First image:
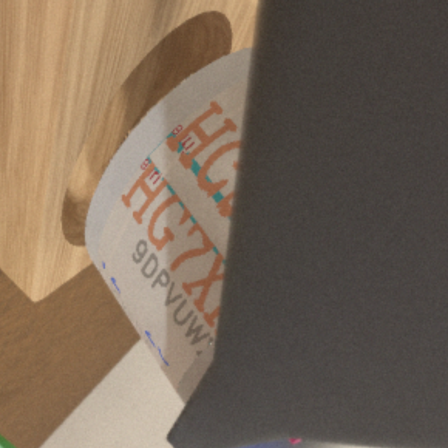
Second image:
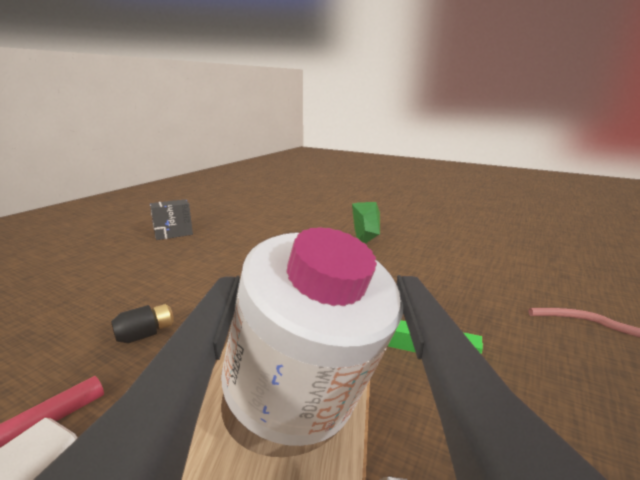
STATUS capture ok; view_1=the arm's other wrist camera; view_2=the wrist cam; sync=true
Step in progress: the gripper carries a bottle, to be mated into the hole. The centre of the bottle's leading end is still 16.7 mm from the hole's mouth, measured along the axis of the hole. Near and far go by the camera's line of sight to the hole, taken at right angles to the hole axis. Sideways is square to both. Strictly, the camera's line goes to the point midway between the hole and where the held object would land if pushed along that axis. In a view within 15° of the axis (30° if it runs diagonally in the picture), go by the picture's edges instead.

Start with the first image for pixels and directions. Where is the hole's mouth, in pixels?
(143, 149)

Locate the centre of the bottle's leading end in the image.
(184, 177)

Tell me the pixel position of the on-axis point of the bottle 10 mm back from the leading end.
(204, 203)

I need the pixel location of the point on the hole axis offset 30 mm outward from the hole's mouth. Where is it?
(219, 218)

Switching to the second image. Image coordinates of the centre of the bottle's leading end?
(289, 380)

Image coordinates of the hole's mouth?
(286, 395)

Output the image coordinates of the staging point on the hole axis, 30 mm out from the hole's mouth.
(283, 349)

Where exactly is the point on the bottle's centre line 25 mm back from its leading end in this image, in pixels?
(302, 343)

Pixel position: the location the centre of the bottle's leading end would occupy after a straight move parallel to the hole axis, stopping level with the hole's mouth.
(291, 405)

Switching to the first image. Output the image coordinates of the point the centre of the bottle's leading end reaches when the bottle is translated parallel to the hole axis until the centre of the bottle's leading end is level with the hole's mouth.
(140, 137)

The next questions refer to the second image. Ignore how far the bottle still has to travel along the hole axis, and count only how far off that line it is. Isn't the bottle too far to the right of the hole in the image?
Yes

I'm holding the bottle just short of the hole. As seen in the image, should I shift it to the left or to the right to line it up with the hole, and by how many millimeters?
To the left, 2.0 mm

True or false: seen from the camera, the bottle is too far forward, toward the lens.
True

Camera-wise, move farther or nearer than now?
Farther

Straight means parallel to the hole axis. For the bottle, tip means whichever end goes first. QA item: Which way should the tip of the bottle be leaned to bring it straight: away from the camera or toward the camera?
The tip should be leaned 7° toward the camera.

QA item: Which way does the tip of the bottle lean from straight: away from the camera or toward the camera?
The tip leans 7° away from the camera.
